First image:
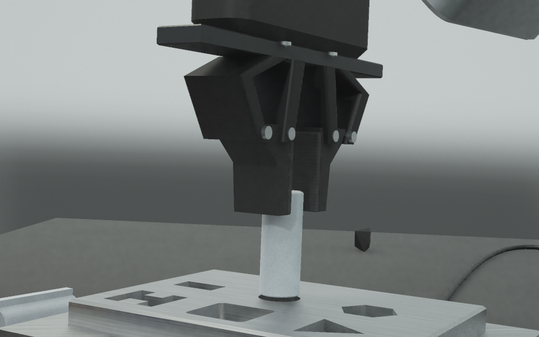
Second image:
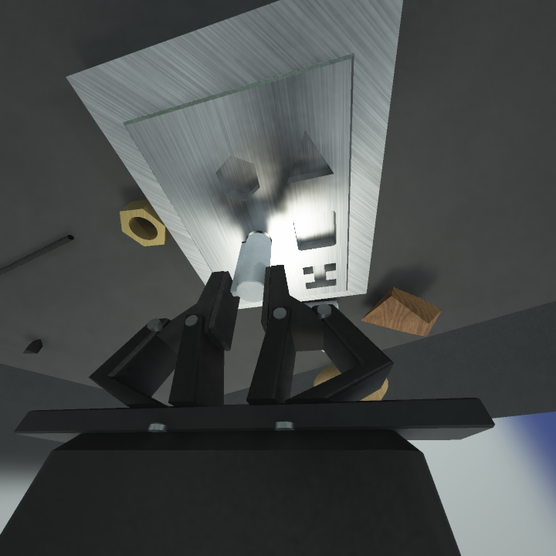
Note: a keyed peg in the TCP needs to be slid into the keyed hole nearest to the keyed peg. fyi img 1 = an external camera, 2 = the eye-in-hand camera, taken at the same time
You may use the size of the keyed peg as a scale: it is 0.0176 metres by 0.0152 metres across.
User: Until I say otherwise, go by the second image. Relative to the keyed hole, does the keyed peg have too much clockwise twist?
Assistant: Yes.
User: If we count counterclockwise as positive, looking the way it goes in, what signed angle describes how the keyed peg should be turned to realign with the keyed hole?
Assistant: 3°
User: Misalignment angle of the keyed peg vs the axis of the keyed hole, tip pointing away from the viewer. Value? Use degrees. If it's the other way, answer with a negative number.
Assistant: 0
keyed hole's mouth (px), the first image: (279, 297)
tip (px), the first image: (279, 294)
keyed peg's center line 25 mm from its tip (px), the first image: (281, 227)
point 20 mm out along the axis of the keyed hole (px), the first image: (281, 244)
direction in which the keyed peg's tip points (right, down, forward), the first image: [-0.04, 1.00, 0.04]
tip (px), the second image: (258, 243)
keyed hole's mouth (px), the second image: (259, 242)
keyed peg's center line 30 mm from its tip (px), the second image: (254, 279)
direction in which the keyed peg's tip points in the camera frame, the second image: [0.02, -0.70, 0.71]
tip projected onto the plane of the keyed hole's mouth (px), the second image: (259, 242)
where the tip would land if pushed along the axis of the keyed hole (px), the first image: (279, 297)
